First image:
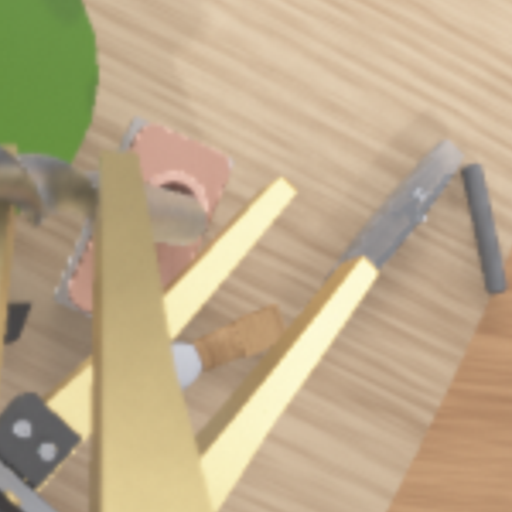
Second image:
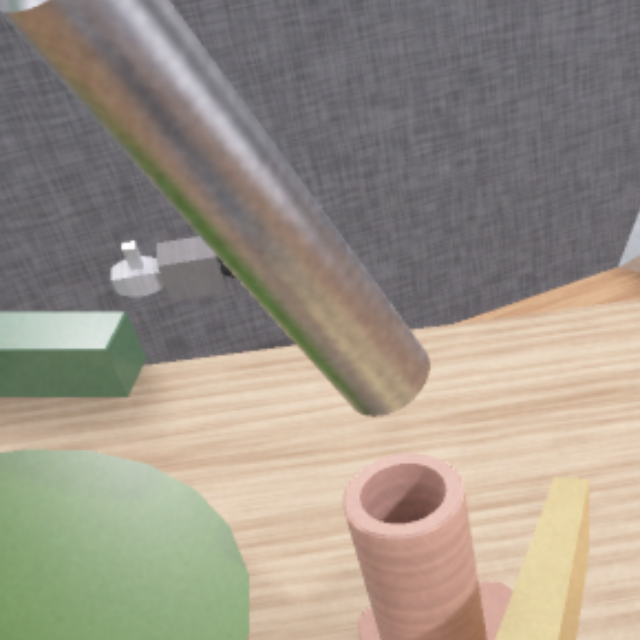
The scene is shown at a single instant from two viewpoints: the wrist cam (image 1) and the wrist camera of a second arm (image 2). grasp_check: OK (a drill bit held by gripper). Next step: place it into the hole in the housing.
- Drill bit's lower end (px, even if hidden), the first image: (184, 220)
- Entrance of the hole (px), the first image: (174, 205)
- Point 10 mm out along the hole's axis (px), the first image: (178, 204)
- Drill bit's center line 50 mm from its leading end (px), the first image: (112, 205)
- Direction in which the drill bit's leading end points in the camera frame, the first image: [0.42, 0.03, 0.91]
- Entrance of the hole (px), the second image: (403, 492)
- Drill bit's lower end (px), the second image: (392, 383)
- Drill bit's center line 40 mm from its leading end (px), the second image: (162, 98)
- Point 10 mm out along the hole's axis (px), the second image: (391, 437)
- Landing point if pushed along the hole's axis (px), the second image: (418, 509)
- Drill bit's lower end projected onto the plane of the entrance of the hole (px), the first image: (174, 221)
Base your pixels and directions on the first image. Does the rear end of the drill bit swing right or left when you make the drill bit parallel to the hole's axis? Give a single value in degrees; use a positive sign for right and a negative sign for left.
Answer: 22
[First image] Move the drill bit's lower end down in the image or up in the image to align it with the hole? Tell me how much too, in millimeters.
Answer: Up, 3.9 mm
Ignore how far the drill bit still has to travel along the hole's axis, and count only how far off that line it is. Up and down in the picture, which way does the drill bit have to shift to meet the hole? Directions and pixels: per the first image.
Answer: Up
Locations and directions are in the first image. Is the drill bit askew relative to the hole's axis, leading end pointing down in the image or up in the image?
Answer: Down
